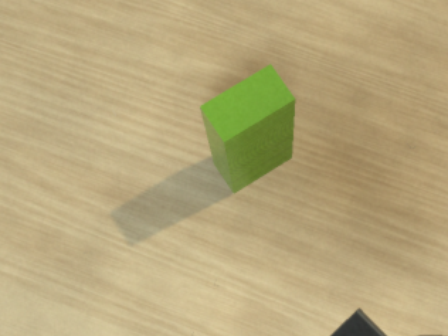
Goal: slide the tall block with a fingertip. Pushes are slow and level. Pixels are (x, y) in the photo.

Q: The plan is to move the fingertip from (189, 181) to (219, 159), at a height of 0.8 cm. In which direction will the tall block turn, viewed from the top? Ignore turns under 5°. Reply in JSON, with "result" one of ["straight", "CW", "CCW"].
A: {"result": "CW"}
